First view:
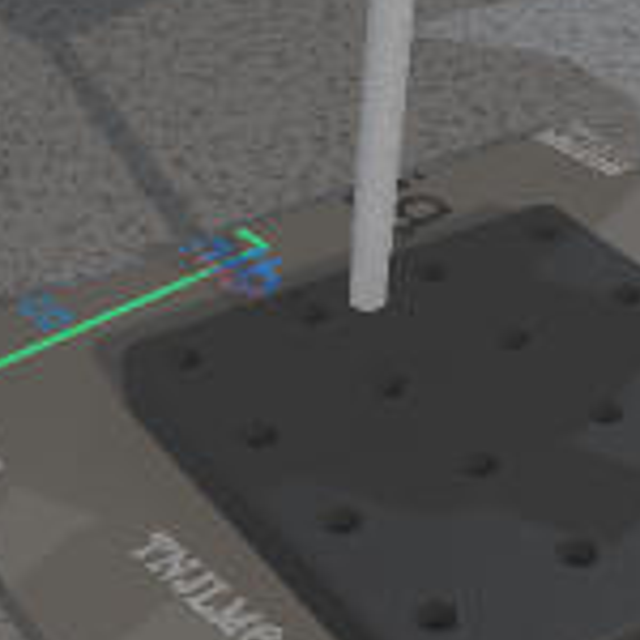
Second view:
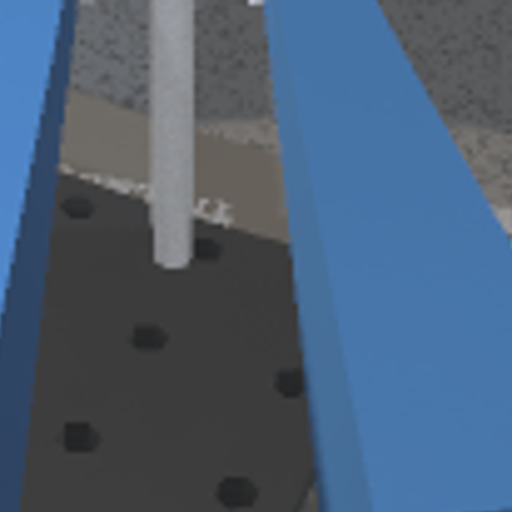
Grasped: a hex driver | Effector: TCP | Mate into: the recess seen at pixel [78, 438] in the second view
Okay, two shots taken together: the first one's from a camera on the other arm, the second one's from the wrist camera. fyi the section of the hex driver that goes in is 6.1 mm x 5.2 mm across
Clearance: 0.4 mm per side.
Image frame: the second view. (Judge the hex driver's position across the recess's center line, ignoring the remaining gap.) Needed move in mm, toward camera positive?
26.8 mm
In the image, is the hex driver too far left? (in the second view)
No
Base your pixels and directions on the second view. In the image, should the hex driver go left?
Yes
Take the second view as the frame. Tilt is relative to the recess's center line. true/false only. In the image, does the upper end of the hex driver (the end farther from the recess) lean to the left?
true
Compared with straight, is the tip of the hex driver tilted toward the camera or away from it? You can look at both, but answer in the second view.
The tip is tilted 2° toward the camera.
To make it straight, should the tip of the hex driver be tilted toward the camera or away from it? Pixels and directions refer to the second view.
The tip should be tilted 2° away from the camera.
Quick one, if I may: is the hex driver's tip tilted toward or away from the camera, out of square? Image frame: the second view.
Toward
